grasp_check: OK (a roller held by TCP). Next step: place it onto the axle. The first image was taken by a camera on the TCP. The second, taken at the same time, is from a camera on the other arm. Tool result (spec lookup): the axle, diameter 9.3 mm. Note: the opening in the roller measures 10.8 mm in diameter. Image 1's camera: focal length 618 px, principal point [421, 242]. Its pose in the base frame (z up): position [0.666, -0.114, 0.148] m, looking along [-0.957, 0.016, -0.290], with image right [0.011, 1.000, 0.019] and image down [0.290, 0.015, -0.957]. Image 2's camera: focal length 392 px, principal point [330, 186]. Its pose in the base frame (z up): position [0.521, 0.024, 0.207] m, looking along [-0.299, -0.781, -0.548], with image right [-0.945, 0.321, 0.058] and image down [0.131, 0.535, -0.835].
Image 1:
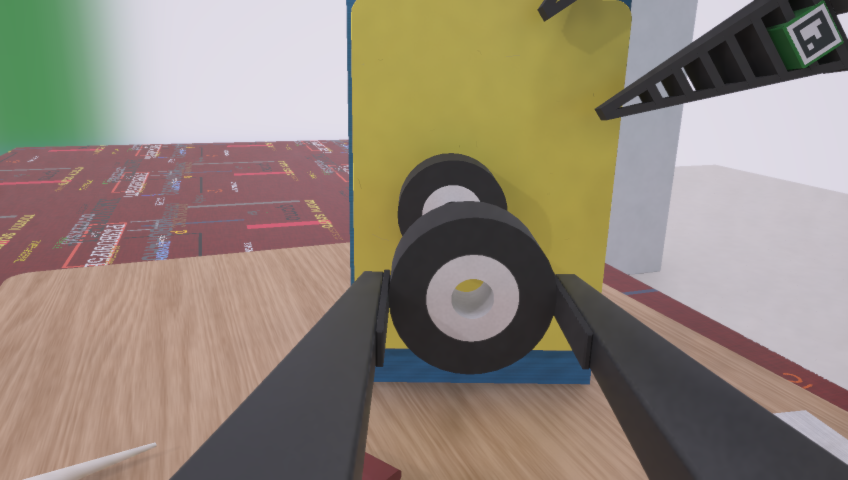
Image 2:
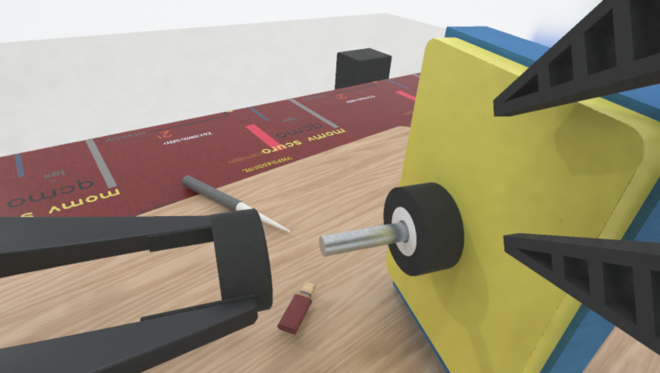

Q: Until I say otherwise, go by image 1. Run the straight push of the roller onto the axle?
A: Yes. It's lined up and straight, so push it straight on.
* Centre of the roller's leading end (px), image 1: [466, 273]
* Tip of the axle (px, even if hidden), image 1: [460, 246]
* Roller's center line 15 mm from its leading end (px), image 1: [471, 293]
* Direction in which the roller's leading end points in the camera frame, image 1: [-0.01, -0.29, 0.96]
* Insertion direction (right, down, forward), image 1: [-0.01, -0.29, 0.96]
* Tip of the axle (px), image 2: [322, 246]
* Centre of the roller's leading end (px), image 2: [262, 257]
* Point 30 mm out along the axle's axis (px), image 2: [254, 259]
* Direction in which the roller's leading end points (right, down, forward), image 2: [0.95, -0.13, 0.30]
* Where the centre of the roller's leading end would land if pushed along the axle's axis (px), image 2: [322, 246]
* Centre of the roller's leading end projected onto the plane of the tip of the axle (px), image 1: [460, 246]
